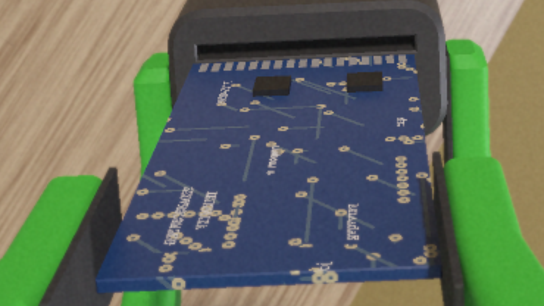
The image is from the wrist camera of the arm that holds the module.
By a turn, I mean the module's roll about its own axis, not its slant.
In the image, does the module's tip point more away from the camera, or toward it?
away
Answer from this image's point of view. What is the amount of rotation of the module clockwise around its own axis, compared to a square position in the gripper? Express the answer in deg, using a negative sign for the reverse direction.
0
